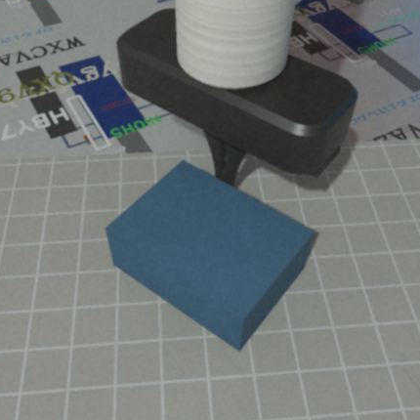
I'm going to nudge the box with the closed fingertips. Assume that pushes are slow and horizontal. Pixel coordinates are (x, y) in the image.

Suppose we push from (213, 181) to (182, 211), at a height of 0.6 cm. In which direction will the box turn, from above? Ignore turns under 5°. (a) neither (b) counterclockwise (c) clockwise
b
